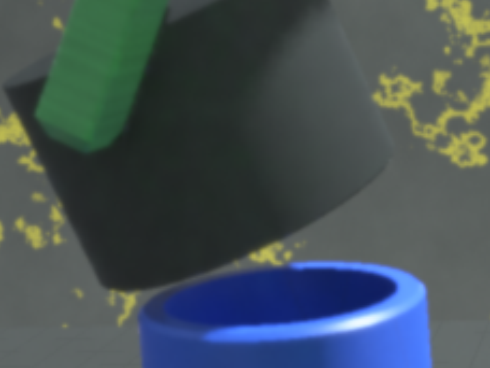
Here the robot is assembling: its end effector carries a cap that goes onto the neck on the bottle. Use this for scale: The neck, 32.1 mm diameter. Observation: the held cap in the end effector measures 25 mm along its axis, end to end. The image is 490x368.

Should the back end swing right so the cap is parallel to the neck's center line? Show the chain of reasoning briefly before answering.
Leading end at (247, 210)
20 mm back along its center line: (174, 55)
If it were straight, that would be at (233, 38)
The difference has a component of 59.7 px left
At about 8.8 px/mm, that's 59.7 / 8.8 = 6.8 mm
Its back end leans asin(6.8 / 20) = 20° that way, so its leading end points right
So: Yes
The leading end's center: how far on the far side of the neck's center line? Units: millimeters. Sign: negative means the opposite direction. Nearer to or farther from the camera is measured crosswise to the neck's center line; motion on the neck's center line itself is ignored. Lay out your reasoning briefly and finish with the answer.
Leading end at (247, 210), neck at (281, 294)
Gap along the axis ≈ 8.6 mm
Pushed straight on, it lands at (253, 283)
Its miss has a component of 13.5 px away from the camera
Scale that way ≈ 2.05 px/mm
Offset = 13.5 / 2.05 = 6.6 mm
So: 6.6
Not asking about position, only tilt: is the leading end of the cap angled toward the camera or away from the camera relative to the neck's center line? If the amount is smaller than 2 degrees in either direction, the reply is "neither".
Away
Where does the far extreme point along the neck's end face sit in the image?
(277, 265)
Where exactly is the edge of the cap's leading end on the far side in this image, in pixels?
(242, 176)
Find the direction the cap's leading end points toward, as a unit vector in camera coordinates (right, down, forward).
[0.41, 0.90, 0.17]
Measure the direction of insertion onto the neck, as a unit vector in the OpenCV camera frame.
[0.08, 0.99, 0.09]
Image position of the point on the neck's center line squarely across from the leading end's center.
(275, 218)
